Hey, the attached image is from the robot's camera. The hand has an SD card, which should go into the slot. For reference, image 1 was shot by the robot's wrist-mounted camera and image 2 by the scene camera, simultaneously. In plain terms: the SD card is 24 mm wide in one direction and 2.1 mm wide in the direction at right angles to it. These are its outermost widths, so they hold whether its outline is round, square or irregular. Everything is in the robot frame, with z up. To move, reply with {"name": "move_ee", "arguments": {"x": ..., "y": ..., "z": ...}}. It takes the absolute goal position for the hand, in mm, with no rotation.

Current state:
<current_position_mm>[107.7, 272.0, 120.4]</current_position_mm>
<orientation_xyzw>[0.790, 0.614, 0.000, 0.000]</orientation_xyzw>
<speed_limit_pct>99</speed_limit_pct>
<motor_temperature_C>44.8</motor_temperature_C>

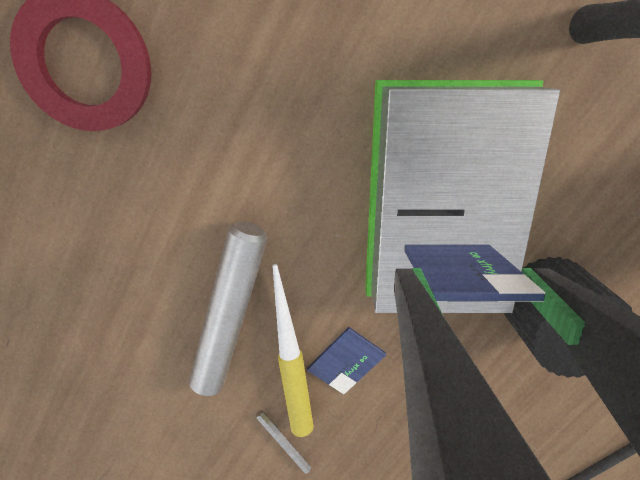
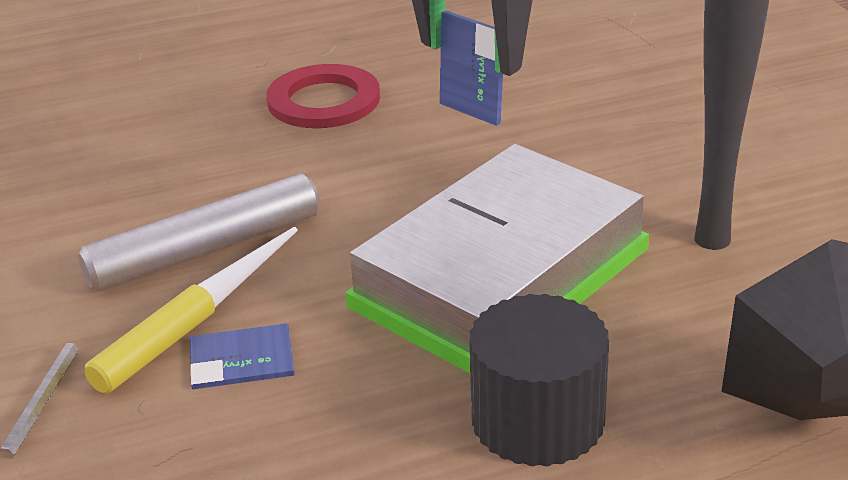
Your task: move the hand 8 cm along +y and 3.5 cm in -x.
{"name": "move_ee", "arguments": {"x": 72.7, "y": 352.0, "z": 120.4}}
